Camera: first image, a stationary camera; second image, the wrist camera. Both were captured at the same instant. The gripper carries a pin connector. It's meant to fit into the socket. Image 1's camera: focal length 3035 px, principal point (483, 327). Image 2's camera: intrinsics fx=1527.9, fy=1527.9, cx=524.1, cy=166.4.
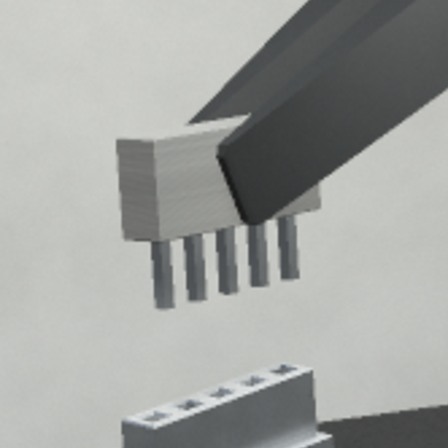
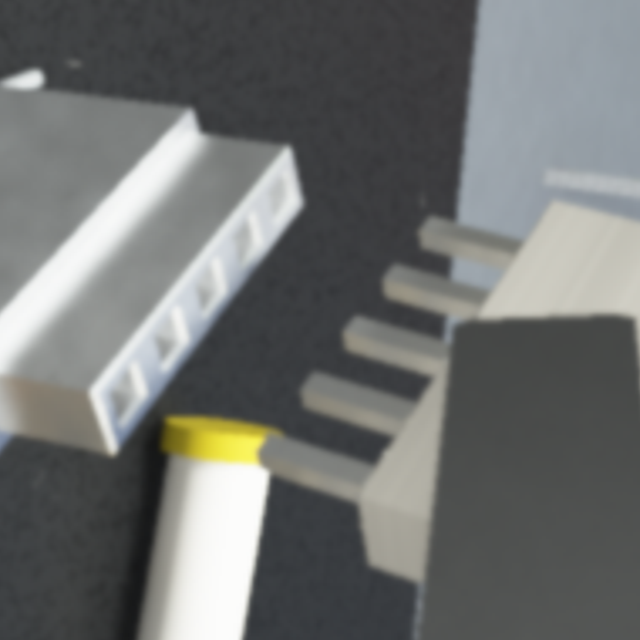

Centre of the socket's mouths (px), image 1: (219, 392)
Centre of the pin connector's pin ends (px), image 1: (229, 293)
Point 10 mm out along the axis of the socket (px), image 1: (214, 339)
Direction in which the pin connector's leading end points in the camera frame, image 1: [0.05, 0.98, 0.18]
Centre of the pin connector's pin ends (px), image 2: (350, 332)
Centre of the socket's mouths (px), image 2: (210, 288)
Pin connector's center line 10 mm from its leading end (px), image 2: (443, 360)
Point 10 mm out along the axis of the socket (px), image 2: (298, 303)
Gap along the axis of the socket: 18 mm
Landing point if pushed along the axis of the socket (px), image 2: (191, 305)
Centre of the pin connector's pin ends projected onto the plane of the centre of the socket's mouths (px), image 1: (236, 388)

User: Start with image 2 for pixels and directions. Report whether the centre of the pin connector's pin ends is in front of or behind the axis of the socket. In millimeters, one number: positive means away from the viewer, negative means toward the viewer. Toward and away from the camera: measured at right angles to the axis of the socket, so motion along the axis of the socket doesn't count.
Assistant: -3

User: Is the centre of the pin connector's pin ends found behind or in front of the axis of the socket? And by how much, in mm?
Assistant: In front, 3 mm

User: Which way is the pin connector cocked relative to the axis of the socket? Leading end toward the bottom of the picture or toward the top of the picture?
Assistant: Up

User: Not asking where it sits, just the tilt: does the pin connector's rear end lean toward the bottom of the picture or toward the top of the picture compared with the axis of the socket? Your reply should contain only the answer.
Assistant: Down

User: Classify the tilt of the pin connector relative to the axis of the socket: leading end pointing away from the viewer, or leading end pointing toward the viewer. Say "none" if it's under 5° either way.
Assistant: none

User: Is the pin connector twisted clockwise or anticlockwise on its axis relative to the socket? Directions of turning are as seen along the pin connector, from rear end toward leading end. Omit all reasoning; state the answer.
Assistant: Anticlockwise

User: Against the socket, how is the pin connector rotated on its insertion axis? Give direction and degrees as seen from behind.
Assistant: Anticlockwise 2°

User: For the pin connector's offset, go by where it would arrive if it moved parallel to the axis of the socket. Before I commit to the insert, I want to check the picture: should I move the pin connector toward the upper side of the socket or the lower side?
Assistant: Move it toward the upper side in the picture.

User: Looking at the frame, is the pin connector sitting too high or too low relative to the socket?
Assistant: Too low

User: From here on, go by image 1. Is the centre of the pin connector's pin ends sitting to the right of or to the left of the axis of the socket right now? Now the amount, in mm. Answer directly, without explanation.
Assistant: Right, 3 mm

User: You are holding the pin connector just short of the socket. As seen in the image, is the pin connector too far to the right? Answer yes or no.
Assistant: Yes

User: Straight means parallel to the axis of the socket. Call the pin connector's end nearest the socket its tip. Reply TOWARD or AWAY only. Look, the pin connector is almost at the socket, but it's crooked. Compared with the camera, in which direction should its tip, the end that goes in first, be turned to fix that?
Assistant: AWAY
